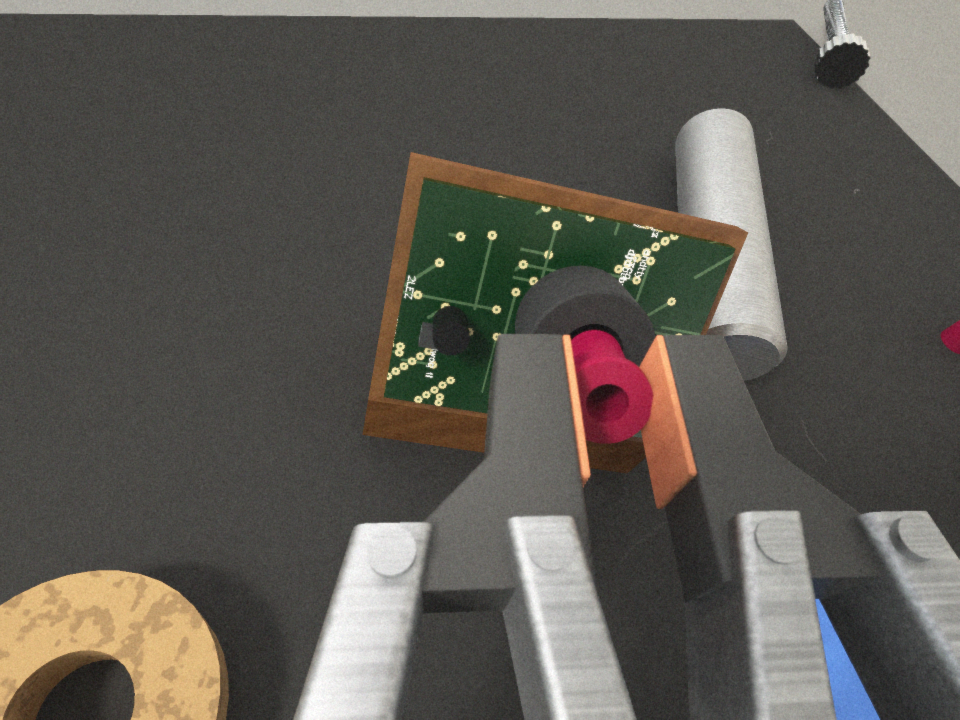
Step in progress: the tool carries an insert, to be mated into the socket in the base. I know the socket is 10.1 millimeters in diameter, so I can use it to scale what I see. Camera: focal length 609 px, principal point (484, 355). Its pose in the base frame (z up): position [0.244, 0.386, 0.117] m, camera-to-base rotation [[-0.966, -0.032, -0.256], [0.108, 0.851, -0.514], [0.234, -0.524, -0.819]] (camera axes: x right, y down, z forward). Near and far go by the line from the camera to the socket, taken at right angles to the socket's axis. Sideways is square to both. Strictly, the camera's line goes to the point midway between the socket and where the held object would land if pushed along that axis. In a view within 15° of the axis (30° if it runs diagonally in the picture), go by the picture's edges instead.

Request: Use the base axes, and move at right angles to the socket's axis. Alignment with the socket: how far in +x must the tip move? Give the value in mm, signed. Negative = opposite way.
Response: 0

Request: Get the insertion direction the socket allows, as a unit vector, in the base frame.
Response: [-0.14, -0.84, -0.52]

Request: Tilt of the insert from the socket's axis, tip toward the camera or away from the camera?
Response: away

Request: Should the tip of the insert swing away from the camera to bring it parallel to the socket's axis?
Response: no
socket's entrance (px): (591, 353)
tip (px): (593, 356)
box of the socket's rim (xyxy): [559, 324, 623, 382]
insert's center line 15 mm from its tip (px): (606, 399)
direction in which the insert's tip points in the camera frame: [0.05, -0.37, 0.93]
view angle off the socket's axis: 29.5°

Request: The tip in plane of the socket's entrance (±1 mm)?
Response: yes
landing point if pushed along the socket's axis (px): (591, 354)
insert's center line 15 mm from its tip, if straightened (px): (620, 407)
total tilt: 8.7°
